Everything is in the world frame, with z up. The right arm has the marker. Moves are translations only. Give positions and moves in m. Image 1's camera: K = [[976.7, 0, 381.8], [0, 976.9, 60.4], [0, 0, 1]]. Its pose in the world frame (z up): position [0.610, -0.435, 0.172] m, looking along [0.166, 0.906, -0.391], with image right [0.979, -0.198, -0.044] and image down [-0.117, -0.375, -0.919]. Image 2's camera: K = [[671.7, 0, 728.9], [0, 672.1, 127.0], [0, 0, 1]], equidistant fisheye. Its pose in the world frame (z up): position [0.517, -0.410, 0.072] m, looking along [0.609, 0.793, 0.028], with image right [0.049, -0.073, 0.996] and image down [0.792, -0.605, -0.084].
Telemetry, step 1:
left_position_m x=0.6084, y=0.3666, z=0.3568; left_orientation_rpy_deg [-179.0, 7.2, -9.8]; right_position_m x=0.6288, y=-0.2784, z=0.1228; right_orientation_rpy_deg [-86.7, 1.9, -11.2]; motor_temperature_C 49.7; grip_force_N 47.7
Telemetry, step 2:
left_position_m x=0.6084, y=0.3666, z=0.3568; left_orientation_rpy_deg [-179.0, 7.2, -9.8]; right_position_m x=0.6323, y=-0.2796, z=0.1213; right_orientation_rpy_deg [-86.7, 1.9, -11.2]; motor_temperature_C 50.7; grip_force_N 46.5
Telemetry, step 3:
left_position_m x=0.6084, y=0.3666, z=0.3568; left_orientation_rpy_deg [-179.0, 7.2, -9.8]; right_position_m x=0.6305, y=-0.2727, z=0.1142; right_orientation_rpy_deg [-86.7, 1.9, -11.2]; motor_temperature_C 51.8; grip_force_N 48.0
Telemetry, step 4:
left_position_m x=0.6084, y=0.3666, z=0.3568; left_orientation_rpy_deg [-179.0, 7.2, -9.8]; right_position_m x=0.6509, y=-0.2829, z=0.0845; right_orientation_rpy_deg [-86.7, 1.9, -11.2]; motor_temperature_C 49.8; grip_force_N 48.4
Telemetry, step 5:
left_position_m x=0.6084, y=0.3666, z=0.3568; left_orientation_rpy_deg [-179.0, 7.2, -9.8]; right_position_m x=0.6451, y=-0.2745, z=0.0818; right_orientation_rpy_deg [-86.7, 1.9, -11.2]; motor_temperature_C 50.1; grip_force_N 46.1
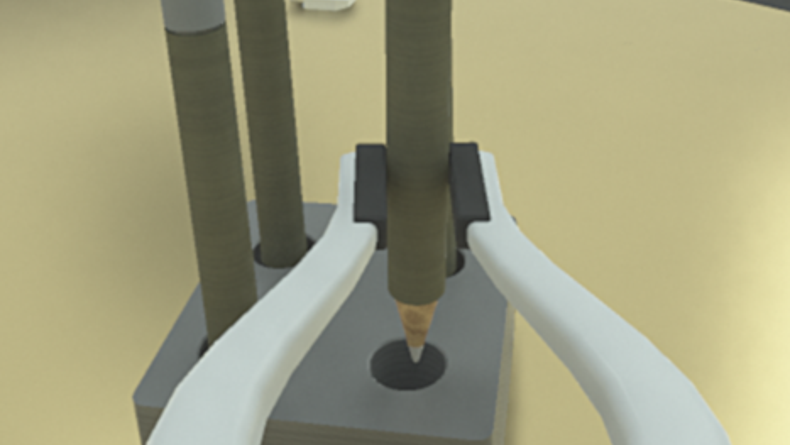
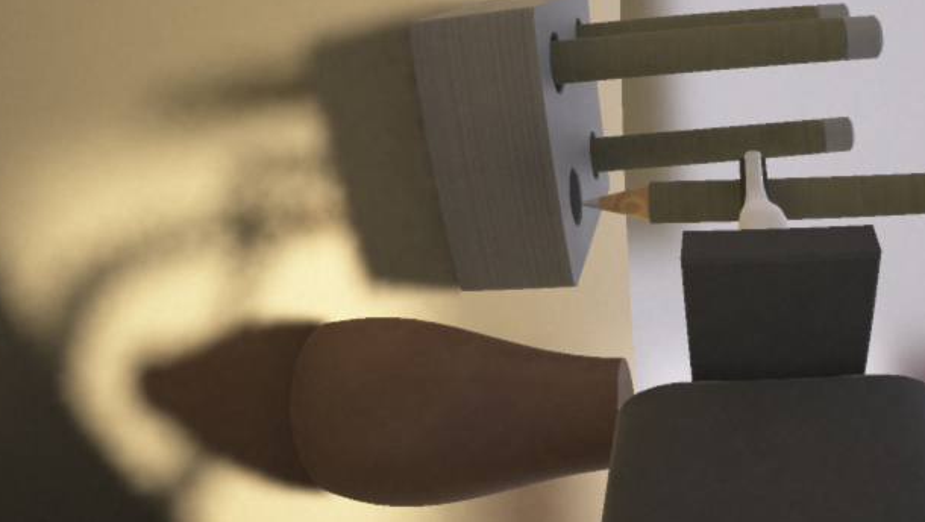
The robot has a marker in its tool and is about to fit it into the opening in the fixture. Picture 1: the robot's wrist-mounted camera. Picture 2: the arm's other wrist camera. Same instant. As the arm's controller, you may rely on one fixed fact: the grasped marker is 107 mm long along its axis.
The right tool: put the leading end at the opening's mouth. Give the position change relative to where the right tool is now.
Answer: x=-0.0015, y=0.0016, z=-0.0017
